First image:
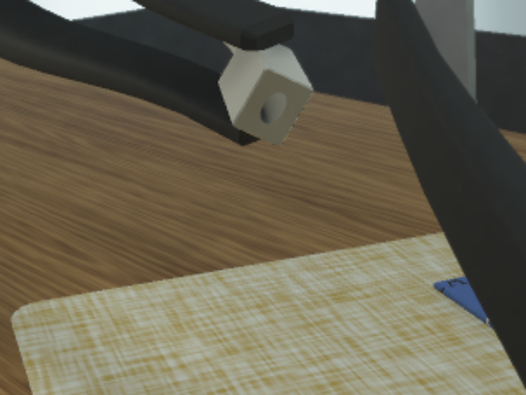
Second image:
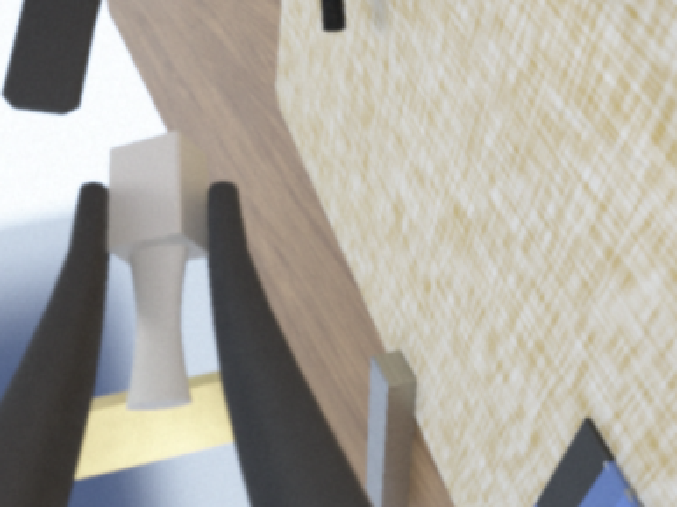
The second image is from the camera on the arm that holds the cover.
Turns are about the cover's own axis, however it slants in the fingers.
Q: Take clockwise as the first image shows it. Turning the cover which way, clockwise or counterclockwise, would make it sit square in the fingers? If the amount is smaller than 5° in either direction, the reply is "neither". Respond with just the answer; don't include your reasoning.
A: counterclockwise
